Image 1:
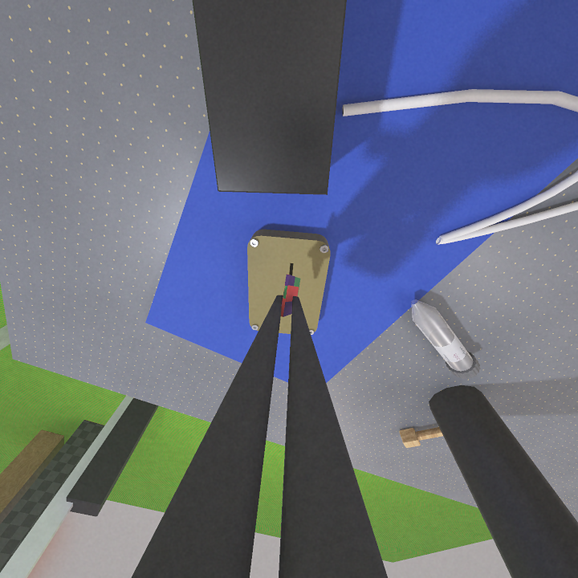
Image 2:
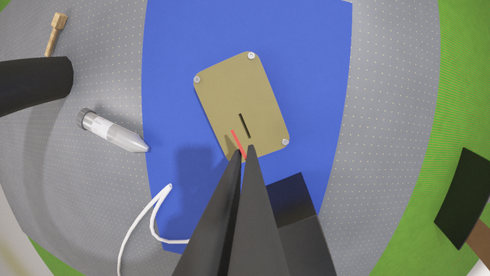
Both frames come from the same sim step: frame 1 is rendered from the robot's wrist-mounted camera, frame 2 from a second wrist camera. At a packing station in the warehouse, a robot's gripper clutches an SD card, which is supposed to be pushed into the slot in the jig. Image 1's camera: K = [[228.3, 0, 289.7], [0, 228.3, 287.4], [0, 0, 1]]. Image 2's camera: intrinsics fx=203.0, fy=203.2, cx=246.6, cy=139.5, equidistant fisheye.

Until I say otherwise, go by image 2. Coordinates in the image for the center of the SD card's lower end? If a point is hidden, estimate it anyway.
[236, 138]
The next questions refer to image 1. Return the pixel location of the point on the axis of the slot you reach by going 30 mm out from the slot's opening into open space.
[288, 298]
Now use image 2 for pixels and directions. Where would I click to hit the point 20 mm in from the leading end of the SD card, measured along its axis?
[245, 156]
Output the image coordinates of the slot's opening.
[244, 126]
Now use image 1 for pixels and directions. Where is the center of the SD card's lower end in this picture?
[296, 295]
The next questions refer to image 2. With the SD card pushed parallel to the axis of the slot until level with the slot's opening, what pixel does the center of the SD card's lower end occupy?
[239, 129]
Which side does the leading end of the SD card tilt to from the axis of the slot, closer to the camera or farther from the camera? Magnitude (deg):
closer, 15.1°
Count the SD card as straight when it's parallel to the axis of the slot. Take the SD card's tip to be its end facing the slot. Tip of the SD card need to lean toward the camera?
No
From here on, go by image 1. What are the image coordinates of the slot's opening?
[290, 277]
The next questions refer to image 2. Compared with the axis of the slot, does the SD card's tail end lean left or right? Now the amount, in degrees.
right, 31.4°
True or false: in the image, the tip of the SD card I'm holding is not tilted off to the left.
False
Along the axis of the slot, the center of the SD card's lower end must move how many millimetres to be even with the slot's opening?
27.4 mm
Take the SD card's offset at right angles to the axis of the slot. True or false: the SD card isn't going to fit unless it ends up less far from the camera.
True
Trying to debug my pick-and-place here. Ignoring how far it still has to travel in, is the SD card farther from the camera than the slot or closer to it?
Farther
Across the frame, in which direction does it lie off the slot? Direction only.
left
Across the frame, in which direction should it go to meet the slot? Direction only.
right
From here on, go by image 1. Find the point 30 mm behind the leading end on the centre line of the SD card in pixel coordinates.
[285, 295]
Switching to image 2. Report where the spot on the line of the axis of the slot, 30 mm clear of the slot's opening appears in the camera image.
[241, 135]
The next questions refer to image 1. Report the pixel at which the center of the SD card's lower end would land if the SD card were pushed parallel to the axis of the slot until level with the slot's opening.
[297, 276]
